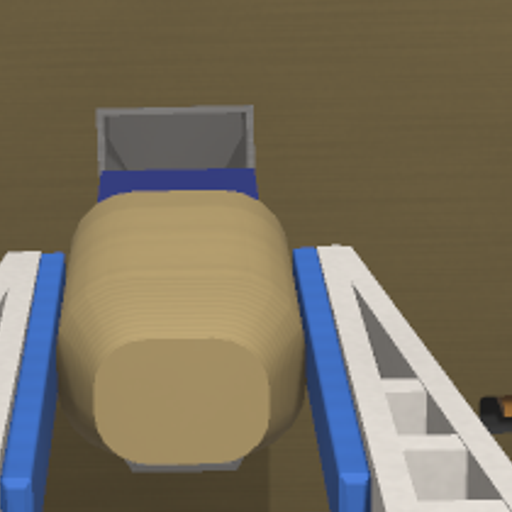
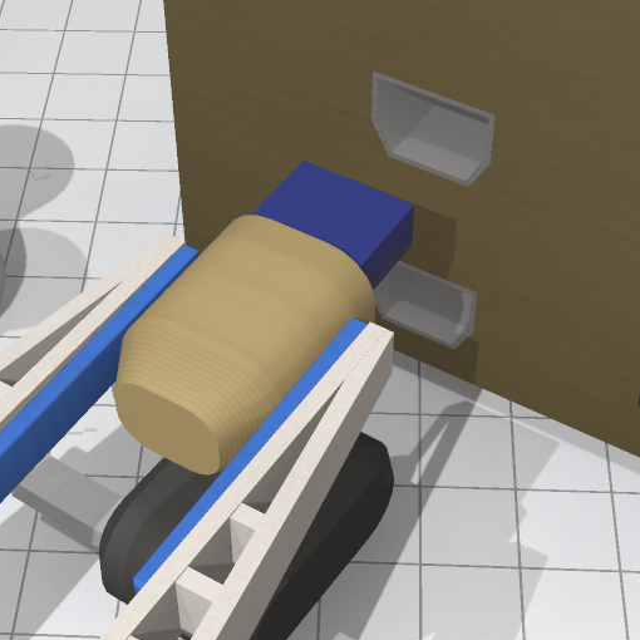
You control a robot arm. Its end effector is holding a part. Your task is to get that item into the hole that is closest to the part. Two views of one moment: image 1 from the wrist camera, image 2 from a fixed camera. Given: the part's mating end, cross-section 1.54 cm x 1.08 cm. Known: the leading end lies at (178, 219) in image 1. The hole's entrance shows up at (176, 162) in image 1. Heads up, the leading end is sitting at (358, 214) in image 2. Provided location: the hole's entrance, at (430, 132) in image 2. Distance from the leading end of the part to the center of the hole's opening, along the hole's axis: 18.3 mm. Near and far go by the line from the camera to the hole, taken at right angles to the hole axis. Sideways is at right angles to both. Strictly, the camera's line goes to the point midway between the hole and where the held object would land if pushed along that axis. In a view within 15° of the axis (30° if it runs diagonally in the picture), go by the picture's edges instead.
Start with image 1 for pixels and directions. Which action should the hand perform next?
It's lined up and straight, so slide it straight in.
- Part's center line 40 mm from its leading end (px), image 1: (181, 401)
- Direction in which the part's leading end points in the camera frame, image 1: [0.04, -0.19, 0.98]
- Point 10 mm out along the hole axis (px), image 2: (391, 176)
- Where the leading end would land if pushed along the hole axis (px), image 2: (431, 132)
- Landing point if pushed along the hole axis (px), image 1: (177, 161)
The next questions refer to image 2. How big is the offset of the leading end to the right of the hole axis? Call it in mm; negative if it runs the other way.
+0.1
